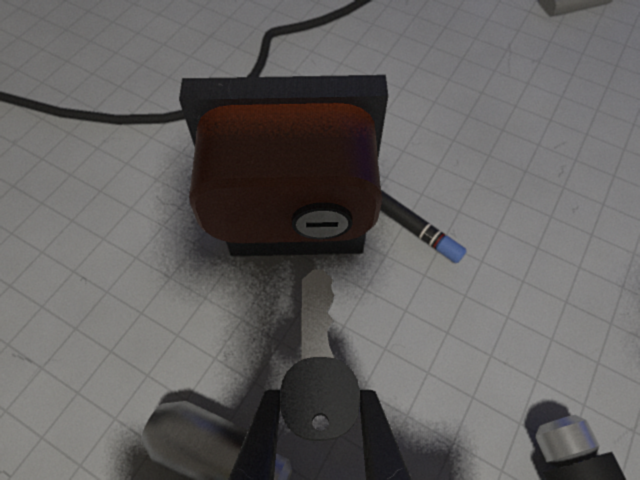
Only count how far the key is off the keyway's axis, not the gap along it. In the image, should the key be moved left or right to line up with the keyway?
Right
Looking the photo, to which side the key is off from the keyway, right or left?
Left
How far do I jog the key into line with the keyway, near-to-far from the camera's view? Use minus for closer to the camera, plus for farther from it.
-2.4 mm
